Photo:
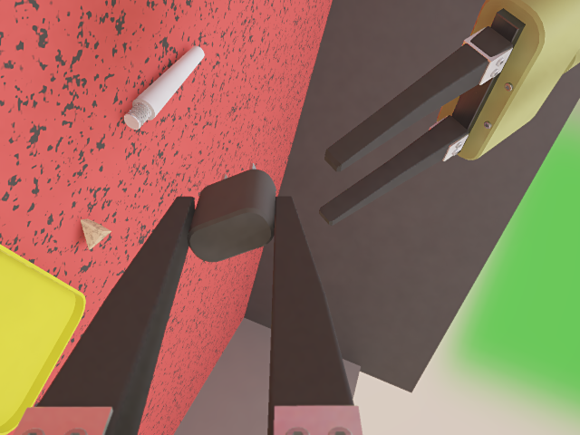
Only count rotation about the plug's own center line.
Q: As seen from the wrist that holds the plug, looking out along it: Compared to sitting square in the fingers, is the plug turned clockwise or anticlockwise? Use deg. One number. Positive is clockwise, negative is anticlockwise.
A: -23.3
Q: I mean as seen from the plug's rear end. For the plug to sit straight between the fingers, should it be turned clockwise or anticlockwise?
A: clockwise
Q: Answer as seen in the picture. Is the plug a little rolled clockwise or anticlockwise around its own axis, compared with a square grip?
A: anticlockwise
